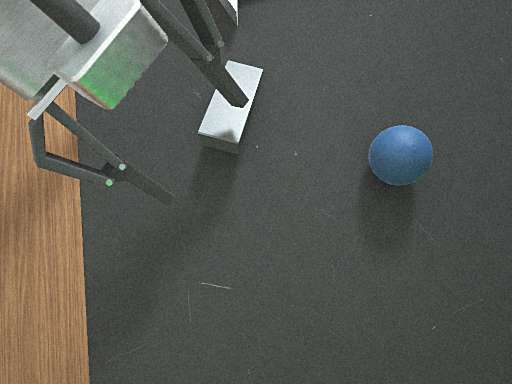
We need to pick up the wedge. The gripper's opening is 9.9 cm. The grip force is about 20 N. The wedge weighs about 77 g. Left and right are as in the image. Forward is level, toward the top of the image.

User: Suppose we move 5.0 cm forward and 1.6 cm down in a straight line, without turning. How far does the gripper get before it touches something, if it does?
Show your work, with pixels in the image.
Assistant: Path of the gripper's tip: (204, 149) to (207, 104)
Height above the table: 5.7 cm to 4.1 cm
Nothing is in the way.
Answer: All the way
